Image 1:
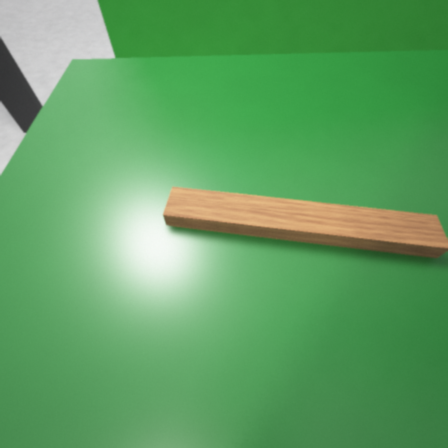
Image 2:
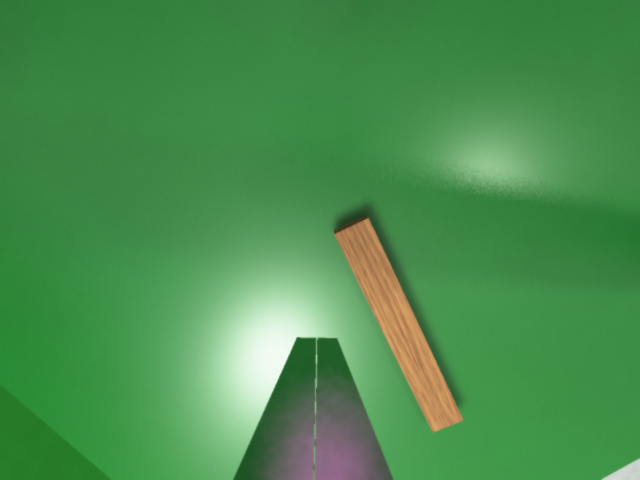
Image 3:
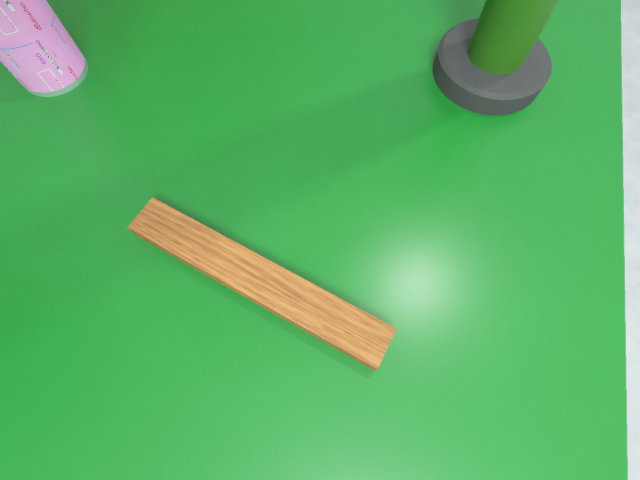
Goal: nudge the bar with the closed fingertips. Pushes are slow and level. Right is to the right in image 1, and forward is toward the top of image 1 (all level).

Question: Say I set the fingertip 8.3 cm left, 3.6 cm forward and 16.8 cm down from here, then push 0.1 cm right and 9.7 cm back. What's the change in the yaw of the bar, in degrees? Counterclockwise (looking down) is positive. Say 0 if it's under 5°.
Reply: -41
